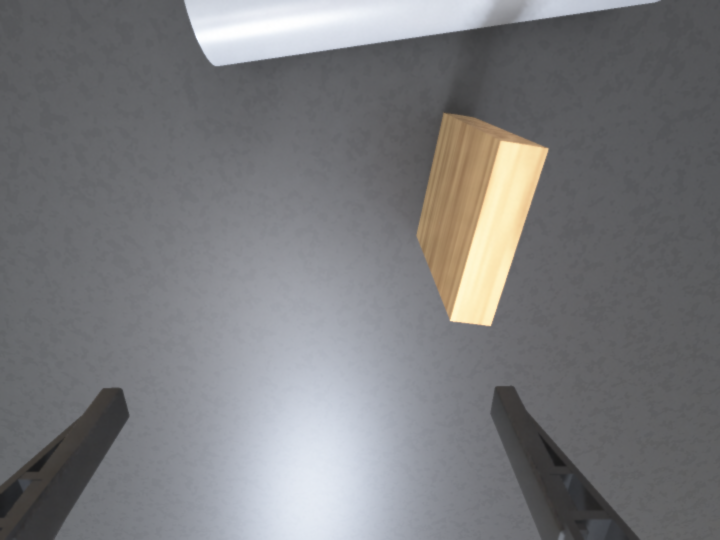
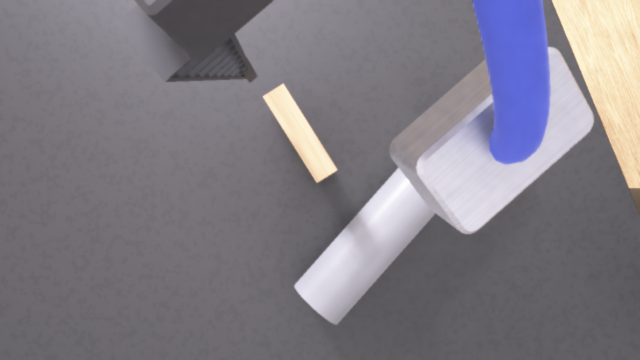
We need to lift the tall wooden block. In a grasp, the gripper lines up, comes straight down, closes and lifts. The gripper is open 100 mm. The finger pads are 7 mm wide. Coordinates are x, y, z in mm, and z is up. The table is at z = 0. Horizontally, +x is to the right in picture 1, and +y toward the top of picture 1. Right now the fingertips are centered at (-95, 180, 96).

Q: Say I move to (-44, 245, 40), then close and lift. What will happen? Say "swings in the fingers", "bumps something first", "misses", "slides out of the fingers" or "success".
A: success
